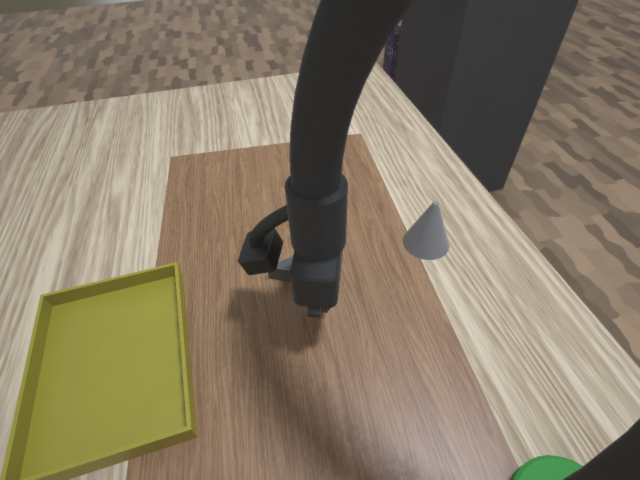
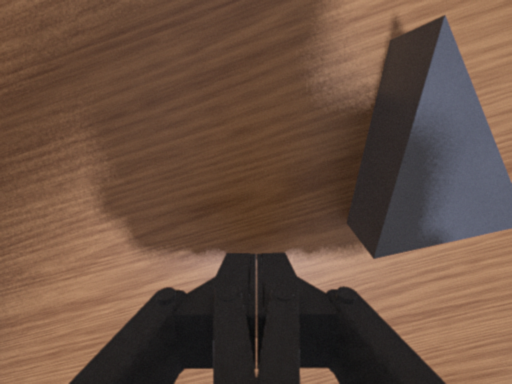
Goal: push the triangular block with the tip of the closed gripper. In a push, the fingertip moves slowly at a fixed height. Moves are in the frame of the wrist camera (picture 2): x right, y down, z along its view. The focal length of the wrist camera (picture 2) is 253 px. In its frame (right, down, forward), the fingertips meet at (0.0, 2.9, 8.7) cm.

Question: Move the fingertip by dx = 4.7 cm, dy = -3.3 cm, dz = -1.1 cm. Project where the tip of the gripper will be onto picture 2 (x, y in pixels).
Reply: (415, 178)

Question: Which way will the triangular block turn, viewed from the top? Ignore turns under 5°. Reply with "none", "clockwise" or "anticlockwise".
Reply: anticlockwise

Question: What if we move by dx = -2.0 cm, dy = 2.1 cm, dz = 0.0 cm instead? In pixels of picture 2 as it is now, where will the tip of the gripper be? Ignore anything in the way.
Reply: (197, 335)

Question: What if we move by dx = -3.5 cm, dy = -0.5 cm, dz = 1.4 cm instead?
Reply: (168, 250)

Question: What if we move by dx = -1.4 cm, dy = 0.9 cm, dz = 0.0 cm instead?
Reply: (215, 303)

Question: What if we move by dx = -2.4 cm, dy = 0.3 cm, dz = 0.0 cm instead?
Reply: (186, 285)
